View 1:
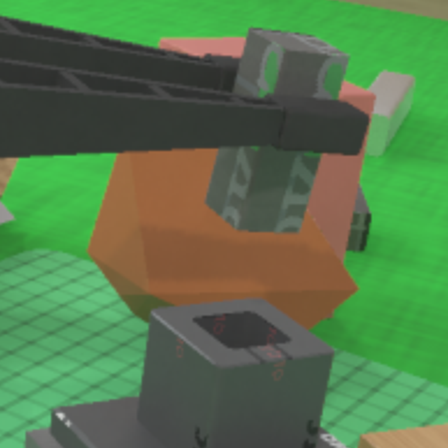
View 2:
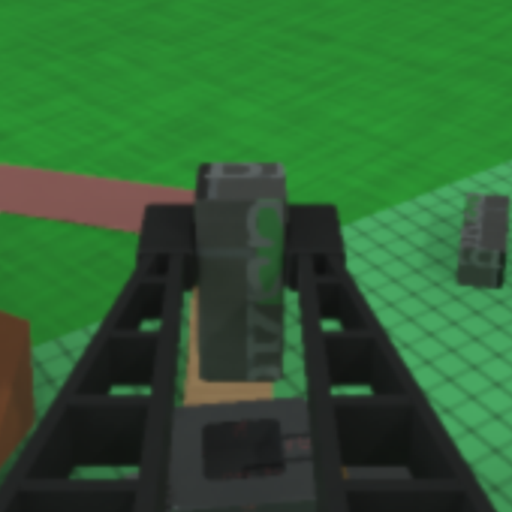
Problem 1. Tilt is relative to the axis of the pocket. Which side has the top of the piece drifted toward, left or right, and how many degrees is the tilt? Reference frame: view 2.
Right, 3°
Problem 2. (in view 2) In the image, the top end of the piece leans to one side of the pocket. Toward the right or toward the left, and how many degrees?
Toward the right, 3°
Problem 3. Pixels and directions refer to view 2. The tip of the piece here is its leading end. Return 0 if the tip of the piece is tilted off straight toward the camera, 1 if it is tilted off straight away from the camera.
0
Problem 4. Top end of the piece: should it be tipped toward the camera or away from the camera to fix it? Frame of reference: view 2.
toward
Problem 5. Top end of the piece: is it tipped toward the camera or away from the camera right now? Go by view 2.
away
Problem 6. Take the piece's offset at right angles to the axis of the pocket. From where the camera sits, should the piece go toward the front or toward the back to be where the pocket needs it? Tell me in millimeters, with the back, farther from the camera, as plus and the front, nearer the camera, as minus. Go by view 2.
+2.6 mm
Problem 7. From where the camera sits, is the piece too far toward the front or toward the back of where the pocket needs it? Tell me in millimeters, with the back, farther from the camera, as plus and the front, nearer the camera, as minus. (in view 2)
-2.6 mm
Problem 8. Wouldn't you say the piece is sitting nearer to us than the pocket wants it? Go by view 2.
Yes
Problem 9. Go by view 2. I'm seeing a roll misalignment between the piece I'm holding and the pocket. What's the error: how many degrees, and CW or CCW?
4° CW
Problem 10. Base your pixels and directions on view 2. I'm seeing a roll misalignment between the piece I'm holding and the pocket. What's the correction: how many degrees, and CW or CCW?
4° CCW
